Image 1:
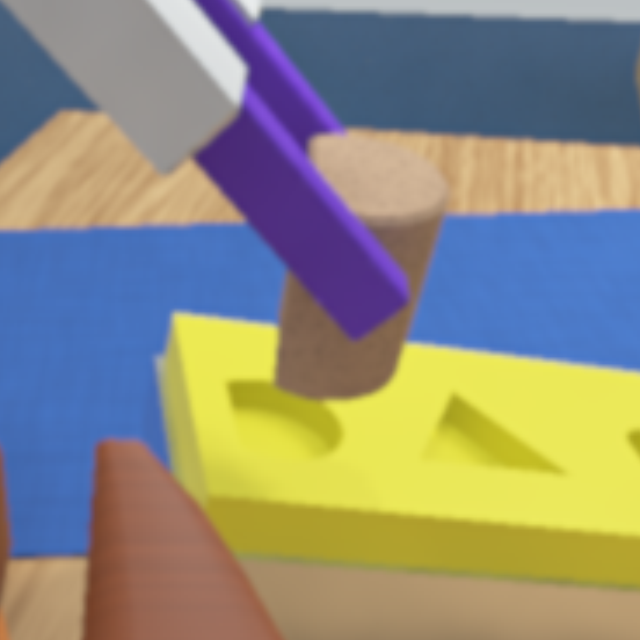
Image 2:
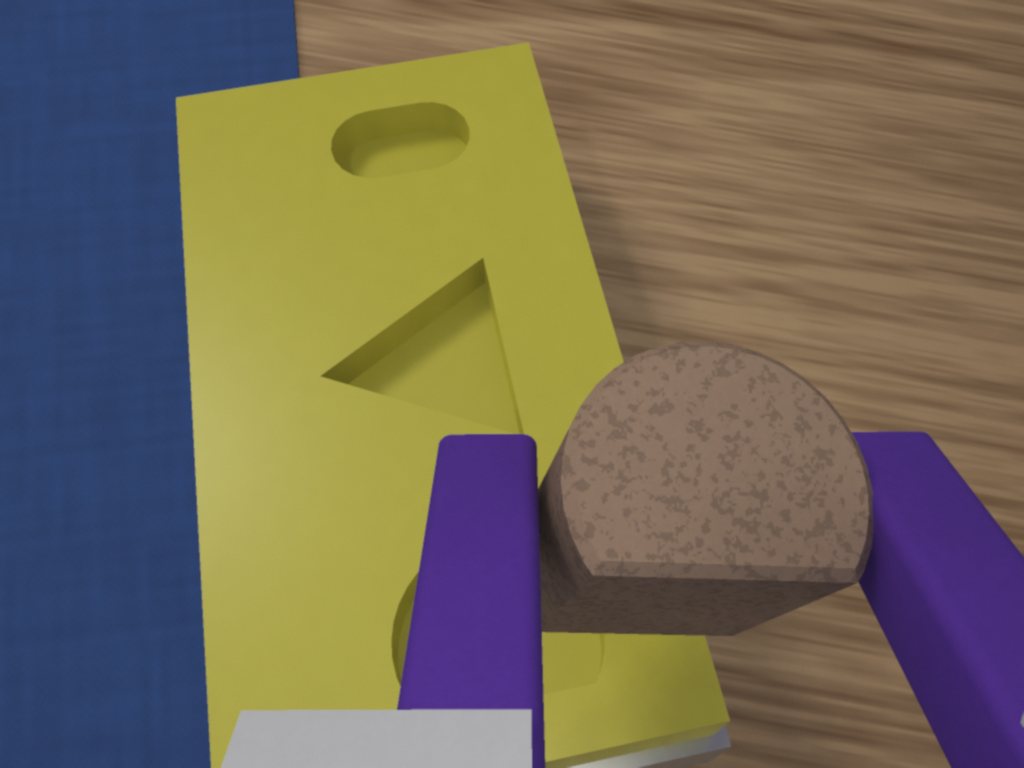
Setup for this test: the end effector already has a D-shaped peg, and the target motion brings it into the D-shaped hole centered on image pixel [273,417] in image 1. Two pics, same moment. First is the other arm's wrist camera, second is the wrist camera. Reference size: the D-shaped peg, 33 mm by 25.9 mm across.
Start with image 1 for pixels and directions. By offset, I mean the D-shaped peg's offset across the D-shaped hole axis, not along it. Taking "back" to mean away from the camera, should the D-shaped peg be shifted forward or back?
back

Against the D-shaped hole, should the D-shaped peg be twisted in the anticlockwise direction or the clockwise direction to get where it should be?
anticlockwise

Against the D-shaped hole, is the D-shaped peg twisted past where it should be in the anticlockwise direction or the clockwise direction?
clockwise

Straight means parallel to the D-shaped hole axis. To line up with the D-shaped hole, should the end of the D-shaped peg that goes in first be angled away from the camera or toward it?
toward

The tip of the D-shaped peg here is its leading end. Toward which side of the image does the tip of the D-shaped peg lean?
Right

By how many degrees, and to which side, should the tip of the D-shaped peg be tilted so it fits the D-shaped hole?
4° to the left

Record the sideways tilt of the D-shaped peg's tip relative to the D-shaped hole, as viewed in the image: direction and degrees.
Right, 4°

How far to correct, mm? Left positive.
5.7 mm
